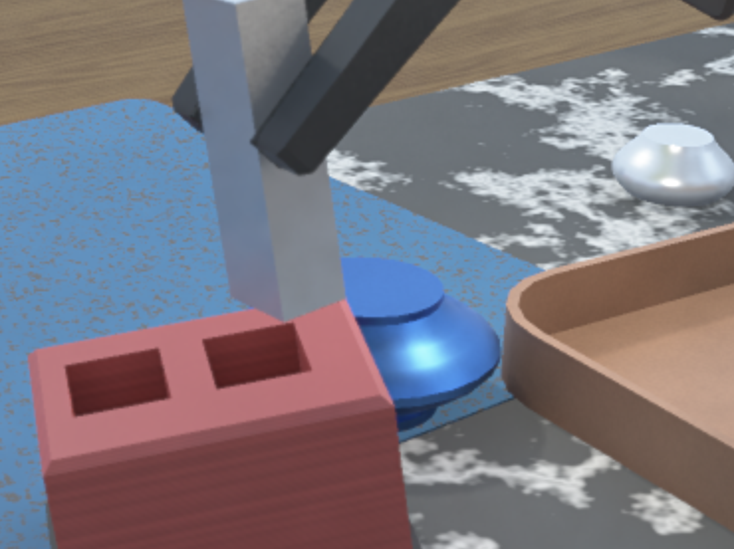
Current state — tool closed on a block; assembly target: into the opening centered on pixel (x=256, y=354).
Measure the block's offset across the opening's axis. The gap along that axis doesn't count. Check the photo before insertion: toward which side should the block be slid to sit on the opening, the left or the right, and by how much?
The left, 6.6 mm

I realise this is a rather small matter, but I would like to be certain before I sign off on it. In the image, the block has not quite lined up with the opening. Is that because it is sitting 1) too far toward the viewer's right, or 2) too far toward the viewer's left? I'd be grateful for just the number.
1

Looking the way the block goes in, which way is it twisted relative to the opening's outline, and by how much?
Counterclockwise, 25°

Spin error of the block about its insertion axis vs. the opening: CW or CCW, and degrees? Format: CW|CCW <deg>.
CCW 25

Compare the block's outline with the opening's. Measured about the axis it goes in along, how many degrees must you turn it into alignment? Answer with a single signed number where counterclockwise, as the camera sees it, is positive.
-25 degrees

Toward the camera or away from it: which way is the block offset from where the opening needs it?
Toward

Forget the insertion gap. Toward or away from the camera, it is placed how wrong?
Too much toward the camera

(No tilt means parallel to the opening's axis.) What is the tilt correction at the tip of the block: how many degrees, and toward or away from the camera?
3° away from the camera
